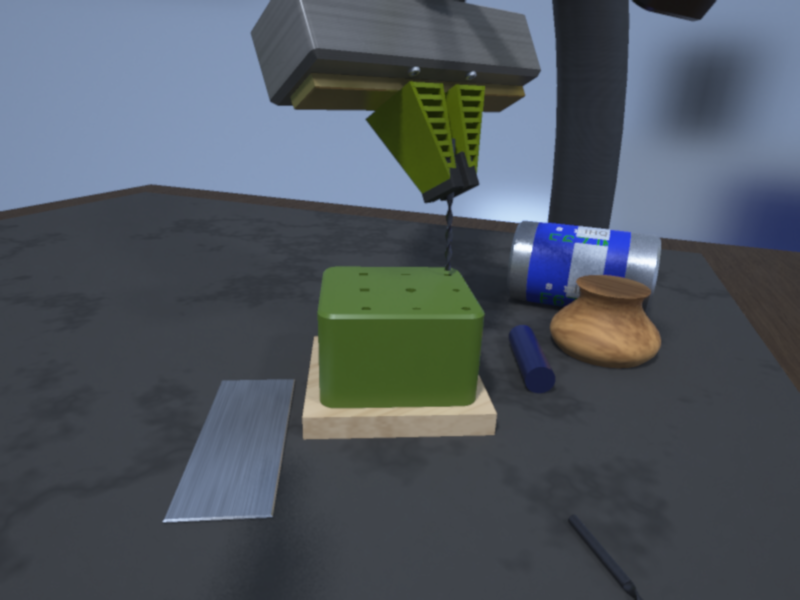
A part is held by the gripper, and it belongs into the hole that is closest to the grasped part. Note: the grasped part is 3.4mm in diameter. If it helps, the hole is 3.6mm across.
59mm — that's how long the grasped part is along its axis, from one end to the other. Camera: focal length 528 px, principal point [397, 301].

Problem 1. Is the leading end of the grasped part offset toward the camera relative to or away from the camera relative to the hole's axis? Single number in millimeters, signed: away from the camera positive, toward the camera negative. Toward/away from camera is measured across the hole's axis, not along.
-2
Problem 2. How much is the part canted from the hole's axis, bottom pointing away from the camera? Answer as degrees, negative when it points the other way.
-3
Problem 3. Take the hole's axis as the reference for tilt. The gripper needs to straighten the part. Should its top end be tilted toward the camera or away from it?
toward
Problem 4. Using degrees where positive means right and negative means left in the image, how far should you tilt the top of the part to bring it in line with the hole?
2°
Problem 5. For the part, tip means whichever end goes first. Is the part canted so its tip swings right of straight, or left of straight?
Right
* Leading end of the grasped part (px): [447, 270]
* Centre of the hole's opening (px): [447, 274]
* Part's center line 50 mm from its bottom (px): [451, 159]
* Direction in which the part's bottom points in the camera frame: [0.00, 0.95, 0.30]
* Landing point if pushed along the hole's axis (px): [447, 276]
